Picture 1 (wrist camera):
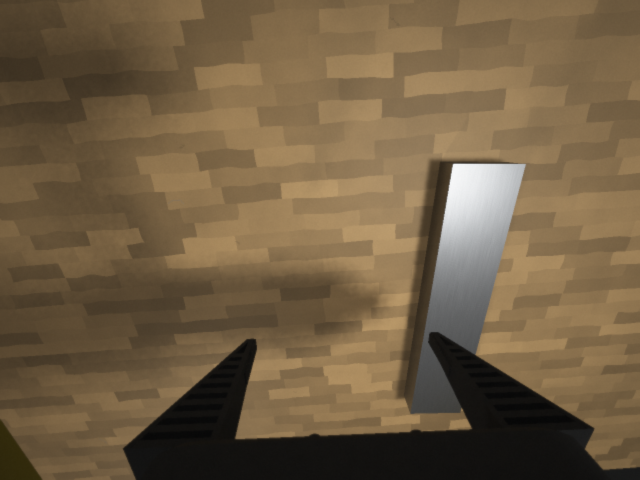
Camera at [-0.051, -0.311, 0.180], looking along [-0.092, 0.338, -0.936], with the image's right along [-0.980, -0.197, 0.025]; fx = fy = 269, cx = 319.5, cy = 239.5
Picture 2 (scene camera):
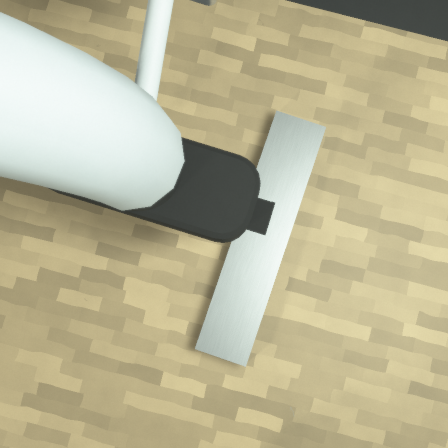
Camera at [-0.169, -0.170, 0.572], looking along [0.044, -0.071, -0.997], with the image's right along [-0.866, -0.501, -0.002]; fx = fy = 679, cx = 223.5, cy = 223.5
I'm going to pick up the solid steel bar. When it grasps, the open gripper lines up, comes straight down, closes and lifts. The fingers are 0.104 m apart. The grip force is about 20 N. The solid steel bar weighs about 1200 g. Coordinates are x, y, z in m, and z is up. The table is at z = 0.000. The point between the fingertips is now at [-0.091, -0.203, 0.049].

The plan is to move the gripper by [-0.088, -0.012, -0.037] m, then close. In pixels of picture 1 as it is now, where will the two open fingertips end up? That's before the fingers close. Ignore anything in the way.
[386, 312] and [525, 307]

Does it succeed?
Yes.

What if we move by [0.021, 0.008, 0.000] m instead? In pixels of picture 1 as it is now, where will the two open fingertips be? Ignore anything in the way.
[220, 348] and [392, 342]

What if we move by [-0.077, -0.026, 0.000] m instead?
[391, 326] and [563, 320]

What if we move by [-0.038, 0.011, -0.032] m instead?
[314, 331] and [454, 326]

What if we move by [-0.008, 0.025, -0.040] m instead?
[273, 333] and [407, 328]

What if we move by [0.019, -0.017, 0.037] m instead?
[202, 366] and [435, 358]

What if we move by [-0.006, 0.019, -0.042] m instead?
[272, 326] and [406, 321]
